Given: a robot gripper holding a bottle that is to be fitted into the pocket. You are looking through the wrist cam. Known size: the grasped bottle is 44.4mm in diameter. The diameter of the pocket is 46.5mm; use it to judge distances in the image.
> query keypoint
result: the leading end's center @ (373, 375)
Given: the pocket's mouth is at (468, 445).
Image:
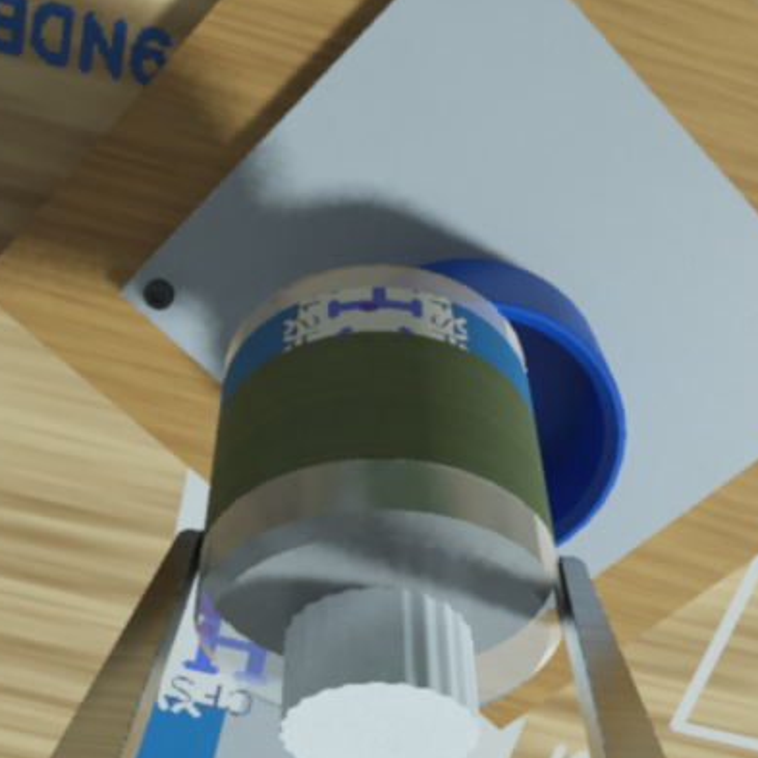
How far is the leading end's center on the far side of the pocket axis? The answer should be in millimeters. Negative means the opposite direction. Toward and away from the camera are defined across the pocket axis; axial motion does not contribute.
-21.5
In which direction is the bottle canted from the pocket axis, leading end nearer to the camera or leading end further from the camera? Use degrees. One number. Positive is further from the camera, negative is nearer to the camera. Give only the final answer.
-19
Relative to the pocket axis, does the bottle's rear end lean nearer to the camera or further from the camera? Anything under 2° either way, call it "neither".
Further
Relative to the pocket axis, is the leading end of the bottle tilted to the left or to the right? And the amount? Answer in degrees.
1° left
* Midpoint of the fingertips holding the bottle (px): (378, 554)
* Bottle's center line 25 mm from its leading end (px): (375, 503)
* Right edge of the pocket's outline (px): (606, 439)
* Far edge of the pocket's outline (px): (471, 559)
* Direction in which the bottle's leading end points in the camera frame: [0.03, -0.71, 0.71]
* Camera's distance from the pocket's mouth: 18.3 cm
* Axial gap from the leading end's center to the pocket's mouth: 16.7 mm
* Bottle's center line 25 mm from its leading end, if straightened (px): (369, 454)
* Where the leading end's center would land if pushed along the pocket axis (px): (375, 334)
